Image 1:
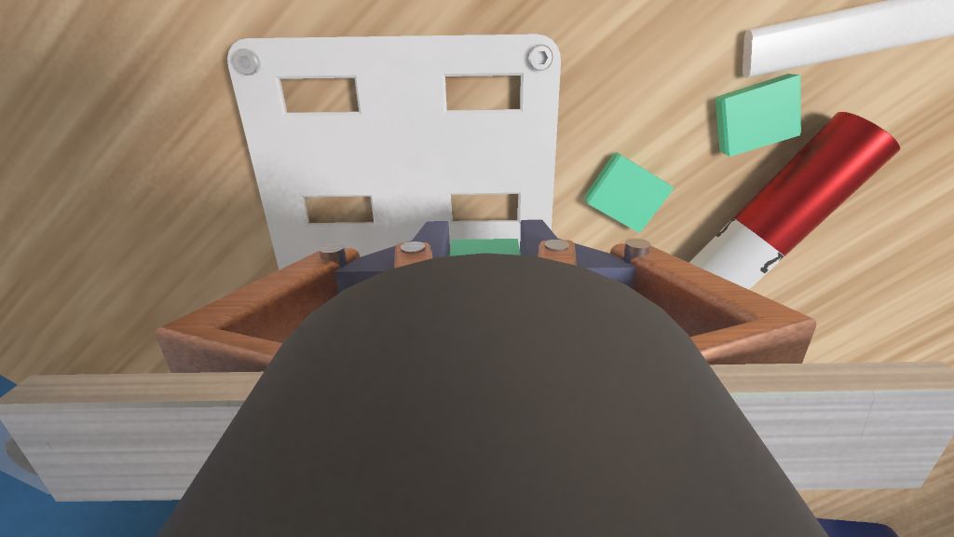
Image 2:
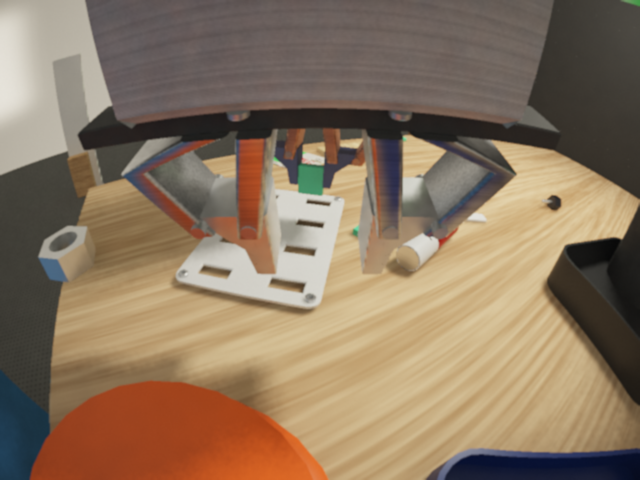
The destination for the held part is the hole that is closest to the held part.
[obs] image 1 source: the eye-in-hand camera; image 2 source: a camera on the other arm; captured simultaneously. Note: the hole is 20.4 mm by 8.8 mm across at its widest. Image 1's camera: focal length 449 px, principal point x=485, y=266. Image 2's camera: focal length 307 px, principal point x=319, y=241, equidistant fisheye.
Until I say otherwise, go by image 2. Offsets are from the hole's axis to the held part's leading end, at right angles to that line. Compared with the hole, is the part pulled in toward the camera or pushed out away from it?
Pulled in
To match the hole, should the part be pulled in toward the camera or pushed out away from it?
Pushed out
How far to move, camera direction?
1.5 mm away from the camera.
